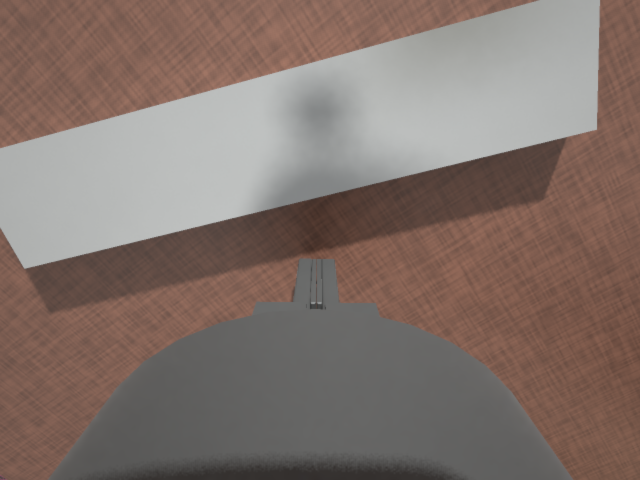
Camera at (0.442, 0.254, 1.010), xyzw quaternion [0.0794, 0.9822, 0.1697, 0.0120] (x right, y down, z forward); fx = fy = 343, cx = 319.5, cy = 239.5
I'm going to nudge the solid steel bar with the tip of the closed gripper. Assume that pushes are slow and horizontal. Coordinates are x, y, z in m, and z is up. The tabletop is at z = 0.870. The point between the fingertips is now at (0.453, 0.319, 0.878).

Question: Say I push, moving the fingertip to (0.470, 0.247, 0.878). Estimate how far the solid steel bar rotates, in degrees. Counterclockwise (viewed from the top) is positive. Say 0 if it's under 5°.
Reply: -17

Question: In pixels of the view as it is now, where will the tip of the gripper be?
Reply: (238, 109)

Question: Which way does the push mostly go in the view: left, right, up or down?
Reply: up

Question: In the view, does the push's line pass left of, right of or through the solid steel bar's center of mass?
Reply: Left of it

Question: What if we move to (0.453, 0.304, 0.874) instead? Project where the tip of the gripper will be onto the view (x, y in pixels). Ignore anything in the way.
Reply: (310, 245)

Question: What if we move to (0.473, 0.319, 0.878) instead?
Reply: (272, 287)
